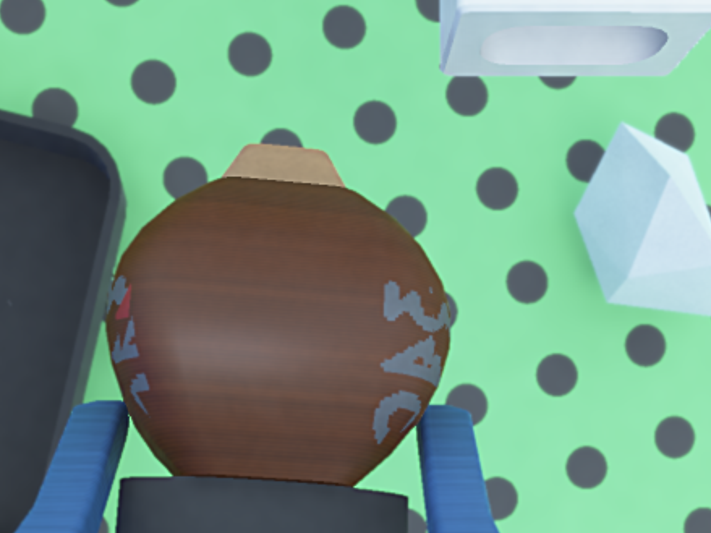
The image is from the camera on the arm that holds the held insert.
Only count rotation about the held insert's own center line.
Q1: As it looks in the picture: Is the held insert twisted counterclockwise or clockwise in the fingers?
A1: clockwise
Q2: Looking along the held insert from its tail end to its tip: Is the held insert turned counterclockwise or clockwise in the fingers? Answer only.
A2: clockwise
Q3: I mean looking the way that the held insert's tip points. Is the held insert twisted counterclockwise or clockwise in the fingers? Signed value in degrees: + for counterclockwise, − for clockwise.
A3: -7
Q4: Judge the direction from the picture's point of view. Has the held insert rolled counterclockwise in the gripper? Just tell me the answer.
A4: no
